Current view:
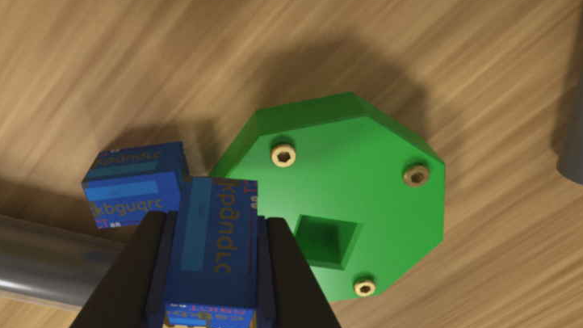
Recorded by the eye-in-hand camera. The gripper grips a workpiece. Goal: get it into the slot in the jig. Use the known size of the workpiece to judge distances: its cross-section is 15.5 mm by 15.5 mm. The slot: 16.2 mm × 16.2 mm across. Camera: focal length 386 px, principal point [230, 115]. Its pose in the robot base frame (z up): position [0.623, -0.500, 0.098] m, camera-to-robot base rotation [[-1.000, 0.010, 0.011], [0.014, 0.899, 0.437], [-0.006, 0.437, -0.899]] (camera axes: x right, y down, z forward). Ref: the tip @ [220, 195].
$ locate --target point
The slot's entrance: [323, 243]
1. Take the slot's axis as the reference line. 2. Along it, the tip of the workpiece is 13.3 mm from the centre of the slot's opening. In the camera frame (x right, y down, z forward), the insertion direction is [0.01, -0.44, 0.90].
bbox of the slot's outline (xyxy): [288, 217, 359, 267]
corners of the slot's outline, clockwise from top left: [302, 217], [359, 225], [341, 267], [288, 260]
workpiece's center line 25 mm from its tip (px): [209, 317]
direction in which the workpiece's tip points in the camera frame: [0.06, -0.76, 0.65]
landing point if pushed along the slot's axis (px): [221, 162]
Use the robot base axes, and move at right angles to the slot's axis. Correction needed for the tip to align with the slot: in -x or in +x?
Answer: -x
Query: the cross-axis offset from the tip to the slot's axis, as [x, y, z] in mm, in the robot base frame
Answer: [-28.2, 27.5, 0.0]
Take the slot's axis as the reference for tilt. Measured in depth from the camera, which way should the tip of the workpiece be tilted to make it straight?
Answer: Away from the camera
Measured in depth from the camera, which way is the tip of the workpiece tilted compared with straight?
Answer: Toward the camera
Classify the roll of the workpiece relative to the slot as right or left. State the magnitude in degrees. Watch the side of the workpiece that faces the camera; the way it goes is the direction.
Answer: left, 6°
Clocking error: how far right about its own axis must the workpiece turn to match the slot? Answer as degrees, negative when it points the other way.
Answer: 6
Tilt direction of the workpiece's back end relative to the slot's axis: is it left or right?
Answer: left
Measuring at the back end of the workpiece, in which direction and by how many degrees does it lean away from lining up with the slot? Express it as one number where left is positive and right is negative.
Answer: +7°
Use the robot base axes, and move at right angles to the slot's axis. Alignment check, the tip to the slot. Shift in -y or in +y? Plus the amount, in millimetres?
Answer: +y, 27.5 mm
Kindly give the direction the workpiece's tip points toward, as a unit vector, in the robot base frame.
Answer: [-0.06, -0.40, -0.91]
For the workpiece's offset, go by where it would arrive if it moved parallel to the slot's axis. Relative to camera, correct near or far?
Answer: Far
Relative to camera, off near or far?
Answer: Near
